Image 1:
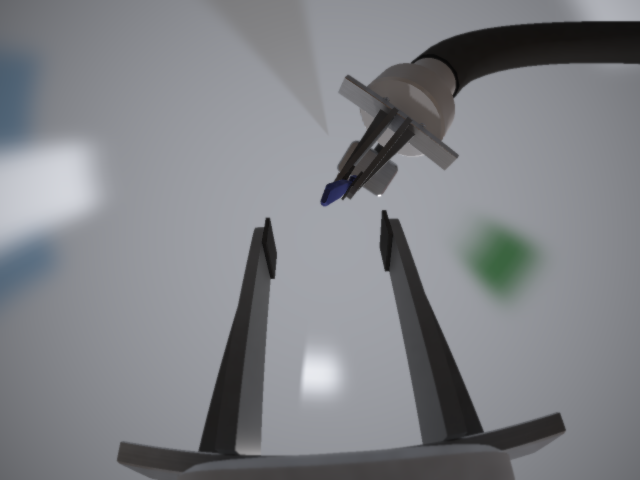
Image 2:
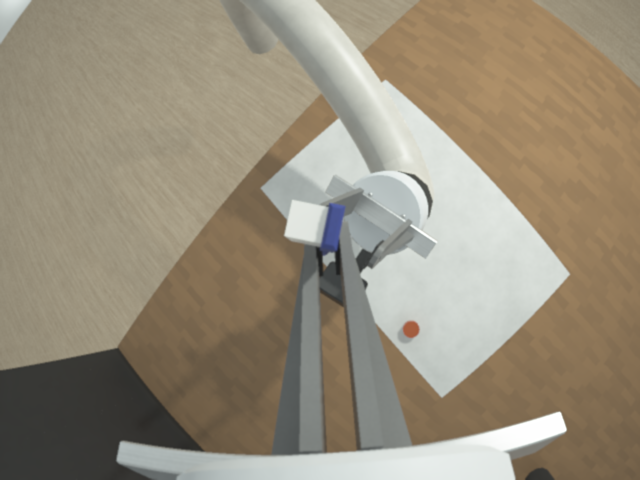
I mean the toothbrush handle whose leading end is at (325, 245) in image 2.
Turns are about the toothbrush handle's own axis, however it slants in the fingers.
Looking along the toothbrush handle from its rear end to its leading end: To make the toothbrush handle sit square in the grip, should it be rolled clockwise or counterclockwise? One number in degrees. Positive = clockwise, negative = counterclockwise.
-15.2
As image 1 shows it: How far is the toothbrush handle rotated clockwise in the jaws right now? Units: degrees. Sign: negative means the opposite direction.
-15.2
